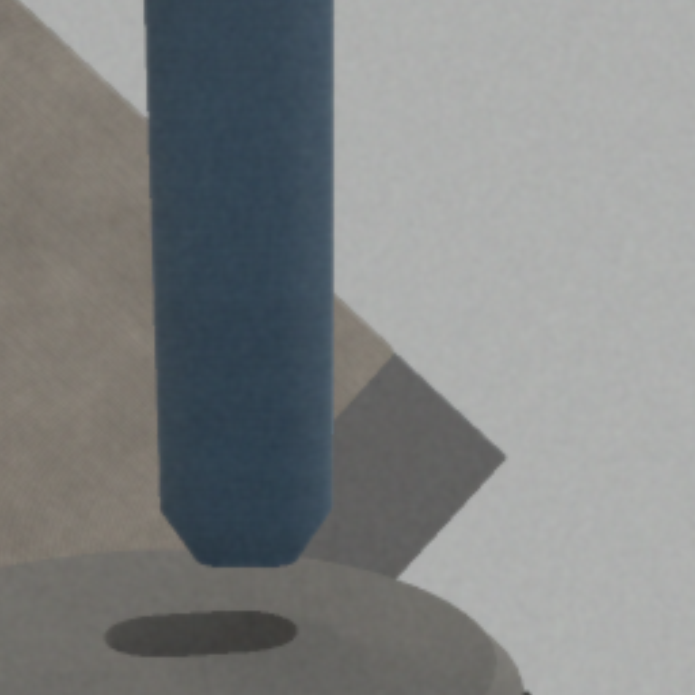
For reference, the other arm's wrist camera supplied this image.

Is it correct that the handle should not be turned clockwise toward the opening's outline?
Yes
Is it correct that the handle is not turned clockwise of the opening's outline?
No
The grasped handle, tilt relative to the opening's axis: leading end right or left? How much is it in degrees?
0 degrees
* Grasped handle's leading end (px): [246, 558]
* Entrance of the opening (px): [200, 633]
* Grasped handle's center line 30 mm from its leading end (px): [240, 147]
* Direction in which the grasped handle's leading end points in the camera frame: [0.03, 0.94, 0.34]
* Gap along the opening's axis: 6 mm
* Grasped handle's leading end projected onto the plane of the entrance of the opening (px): [247, 628]
